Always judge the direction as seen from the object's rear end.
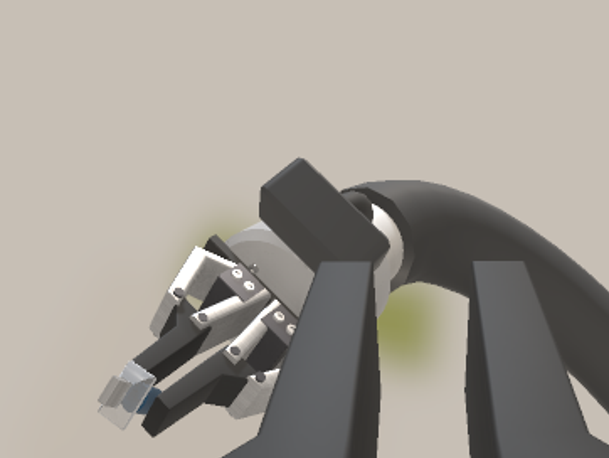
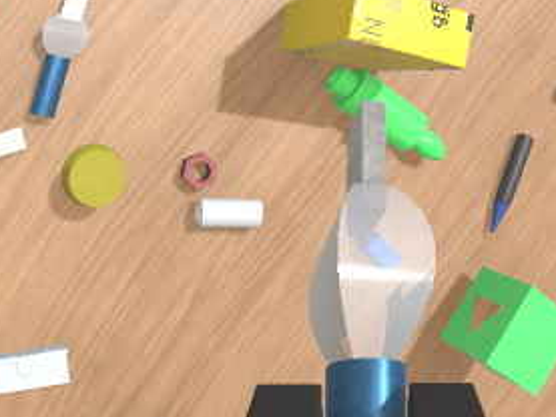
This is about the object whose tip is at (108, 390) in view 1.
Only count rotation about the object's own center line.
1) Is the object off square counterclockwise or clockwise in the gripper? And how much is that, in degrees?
Clockwise, 12 degrees
